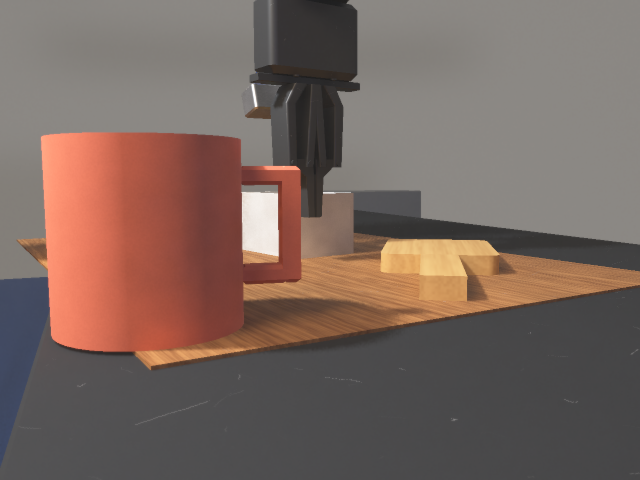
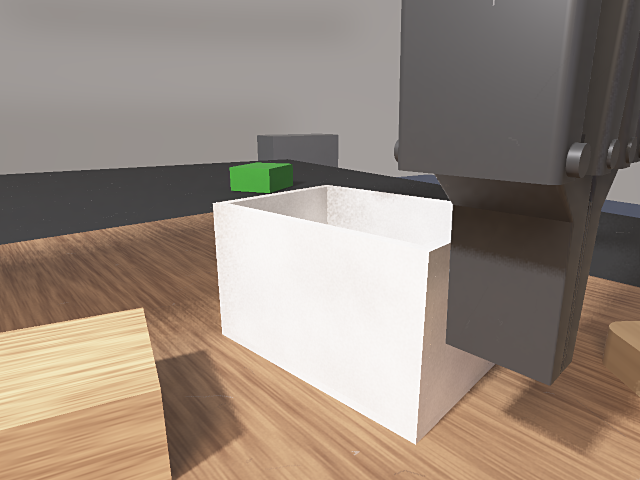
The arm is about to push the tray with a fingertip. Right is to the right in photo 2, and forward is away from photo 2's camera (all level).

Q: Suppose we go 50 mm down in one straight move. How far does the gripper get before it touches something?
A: About 38 mm
